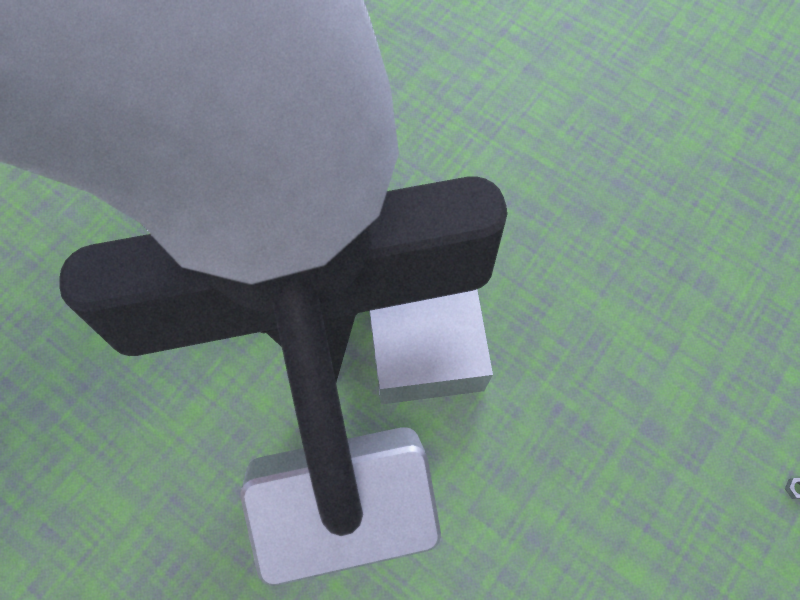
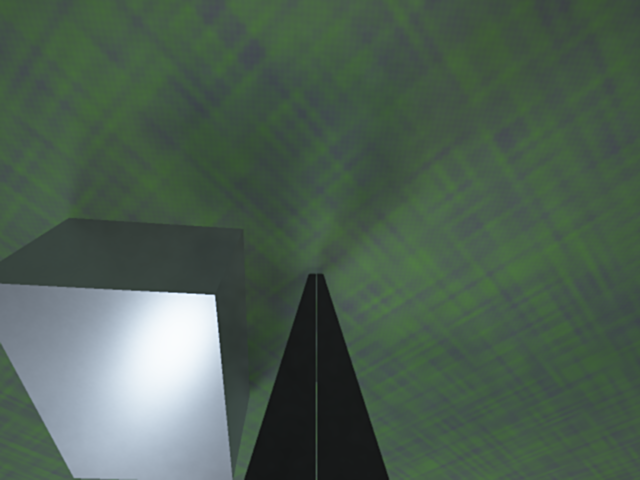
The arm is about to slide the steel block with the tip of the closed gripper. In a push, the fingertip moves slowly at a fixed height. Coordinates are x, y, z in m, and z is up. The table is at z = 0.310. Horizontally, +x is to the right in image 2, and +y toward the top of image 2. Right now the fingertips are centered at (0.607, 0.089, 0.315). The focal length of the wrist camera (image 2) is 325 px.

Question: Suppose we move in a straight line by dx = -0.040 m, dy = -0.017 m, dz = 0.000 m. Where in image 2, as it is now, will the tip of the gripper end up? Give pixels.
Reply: (204, 322)

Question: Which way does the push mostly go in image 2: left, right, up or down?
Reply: left

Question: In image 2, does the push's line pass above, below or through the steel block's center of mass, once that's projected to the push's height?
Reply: Through it

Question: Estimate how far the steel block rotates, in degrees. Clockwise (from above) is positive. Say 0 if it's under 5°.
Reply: 0

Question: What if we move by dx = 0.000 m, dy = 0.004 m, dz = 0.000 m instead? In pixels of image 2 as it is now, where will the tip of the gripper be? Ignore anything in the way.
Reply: (316, 273)

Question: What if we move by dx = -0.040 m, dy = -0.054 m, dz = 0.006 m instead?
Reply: (216, 401)

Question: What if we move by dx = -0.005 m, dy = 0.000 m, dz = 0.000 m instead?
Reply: (301, 282)
